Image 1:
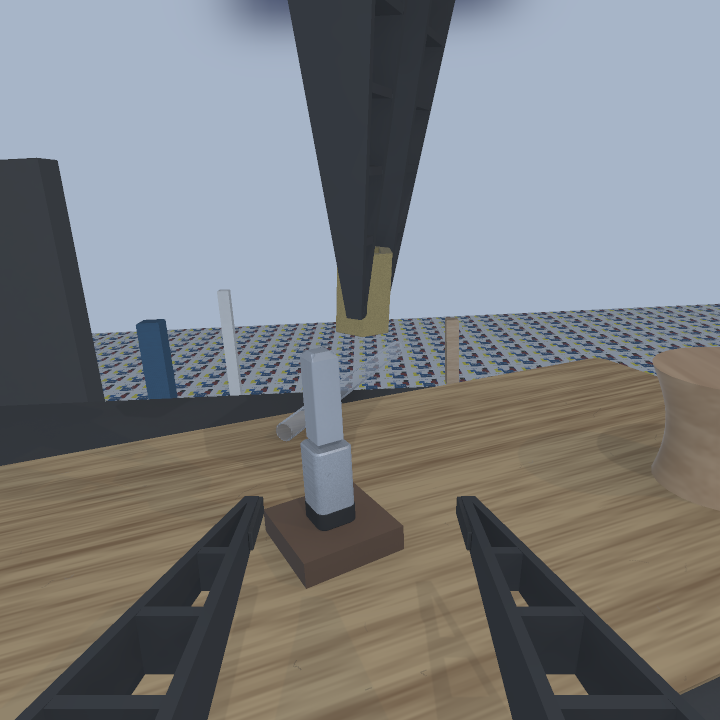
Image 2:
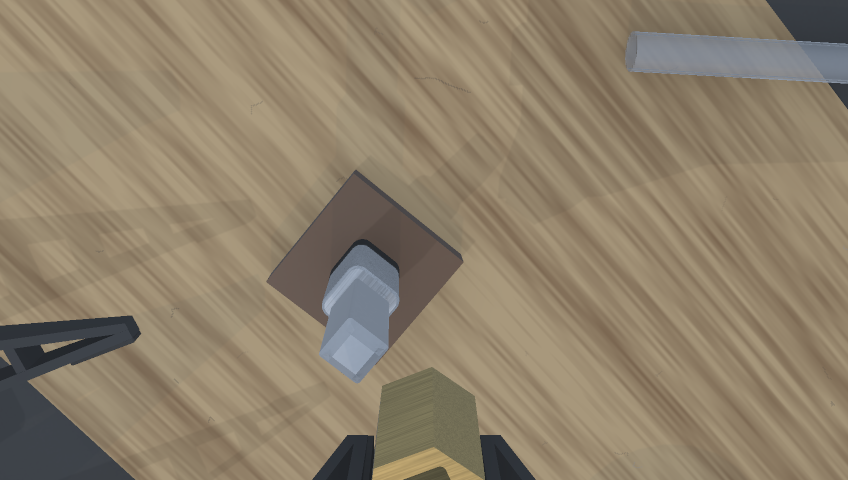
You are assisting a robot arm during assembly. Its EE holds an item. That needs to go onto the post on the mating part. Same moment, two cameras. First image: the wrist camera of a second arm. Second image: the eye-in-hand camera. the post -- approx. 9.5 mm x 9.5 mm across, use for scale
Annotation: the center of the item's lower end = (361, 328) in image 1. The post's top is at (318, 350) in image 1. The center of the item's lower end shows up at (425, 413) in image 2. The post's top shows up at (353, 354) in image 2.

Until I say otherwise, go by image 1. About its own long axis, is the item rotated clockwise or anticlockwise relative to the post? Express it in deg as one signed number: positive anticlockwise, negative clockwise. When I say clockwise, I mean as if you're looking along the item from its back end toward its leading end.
-27

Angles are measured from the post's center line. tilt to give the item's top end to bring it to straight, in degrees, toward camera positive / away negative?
-4°

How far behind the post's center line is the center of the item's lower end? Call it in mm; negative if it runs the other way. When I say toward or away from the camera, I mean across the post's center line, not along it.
7.9

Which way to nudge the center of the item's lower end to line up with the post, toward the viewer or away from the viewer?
toward

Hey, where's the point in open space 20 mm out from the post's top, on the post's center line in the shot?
(313, 286)

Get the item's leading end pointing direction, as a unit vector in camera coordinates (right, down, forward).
[-0.03, 0.93, 0.36]

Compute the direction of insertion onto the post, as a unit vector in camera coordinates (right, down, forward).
[0.05, 0.96, 0.29]

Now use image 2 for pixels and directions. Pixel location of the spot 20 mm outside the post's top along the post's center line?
(346, 399)

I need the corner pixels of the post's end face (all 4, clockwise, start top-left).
(349, 326), (383, 351), (356, 382), (323, 357)

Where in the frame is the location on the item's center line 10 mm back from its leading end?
(425, 444)

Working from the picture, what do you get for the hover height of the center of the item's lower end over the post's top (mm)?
4.4

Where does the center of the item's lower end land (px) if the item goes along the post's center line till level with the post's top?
(424, 403)

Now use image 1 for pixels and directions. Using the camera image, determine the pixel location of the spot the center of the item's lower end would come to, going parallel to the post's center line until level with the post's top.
(362, 341)

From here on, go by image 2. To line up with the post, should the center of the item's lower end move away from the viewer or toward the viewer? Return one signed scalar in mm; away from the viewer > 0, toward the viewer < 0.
-9.4

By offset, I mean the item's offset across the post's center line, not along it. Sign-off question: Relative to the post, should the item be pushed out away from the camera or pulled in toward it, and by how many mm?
In toward the camera, 9.4 mm
